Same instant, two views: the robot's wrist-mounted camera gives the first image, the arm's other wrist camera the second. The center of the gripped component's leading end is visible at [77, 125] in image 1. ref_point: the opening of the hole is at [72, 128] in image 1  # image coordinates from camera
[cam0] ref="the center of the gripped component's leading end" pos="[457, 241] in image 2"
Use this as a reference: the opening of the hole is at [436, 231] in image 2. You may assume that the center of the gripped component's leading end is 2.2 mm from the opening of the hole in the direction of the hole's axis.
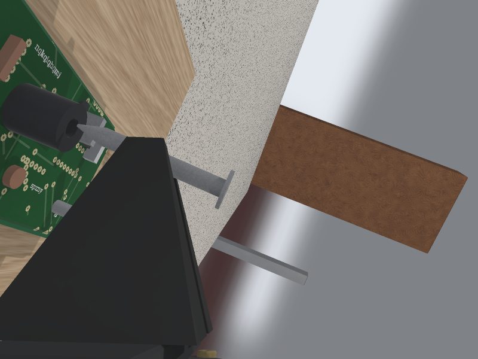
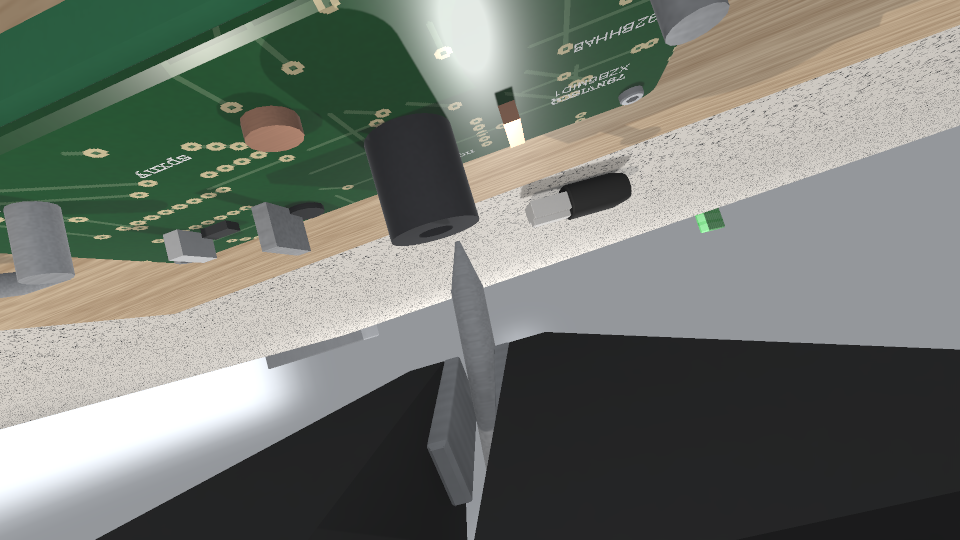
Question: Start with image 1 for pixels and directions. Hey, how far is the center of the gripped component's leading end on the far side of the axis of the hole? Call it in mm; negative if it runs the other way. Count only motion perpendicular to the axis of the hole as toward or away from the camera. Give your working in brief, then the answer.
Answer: Image 1: tip at [77, 125], hole at [72, 128]
Image 2: tip at [457, 241], hole at [436, 231]
Let g be the gap along the axis, d the offset away from image 1's camera, and s the offset downward in image 1
s ≈ -1.2 mm
In image 1 it looks 0.9 mm out along the axis: 0.88 g + 0.47 d = 0.9
In image 2 it looks 2.6 mm across the axis (right is positive): -0.89 d - 0.45 s = 2.6
Solving: g = 2.3 mm, d = -2.3 mm
=> -2.3
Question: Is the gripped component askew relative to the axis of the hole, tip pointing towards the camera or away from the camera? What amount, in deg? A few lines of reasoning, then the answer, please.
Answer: If it were straight, the gripped component would be seen about 62° from end-on
It's seen about 67° from end-on
Its tail end leans 67 - 62 = 5° away from the camera, so its tip points towards the camera
=> 5° towards
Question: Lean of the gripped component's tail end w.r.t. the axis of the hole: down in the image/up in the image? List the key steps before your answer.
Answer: Tip at [77, 125]
30 mm back along its center line: [187, 173]
If it were straight, that would be at [187, 169]
The difference has a component of 3.7 px down in the image
At about 4.08 px/mm, that's 3.7 / 4.08 = 0.9 mm
Its tail end leans asin(0.9 / 30) = 2° that way, so its tip points up in the image
=> down
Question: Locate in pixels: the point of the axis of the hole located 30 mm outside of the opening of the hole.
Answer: [179, 171]
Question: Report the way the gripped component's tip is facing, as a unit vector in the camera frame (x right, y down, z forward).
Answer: [-0.92, -0.40, 0.01]
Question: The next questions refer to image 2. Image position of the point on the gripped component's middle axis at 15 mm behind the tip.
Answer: [478, 343]
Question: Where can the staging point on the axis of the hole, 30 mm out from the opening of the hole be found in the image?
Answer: [496, 435]
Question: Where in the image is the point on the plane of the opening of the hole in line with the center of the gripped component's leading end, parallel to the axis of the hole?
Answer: [453, 226]
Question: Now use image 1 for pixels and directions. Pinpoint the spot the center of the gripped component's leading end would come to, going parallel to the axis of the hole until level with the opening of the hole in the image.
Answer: [69, 122]
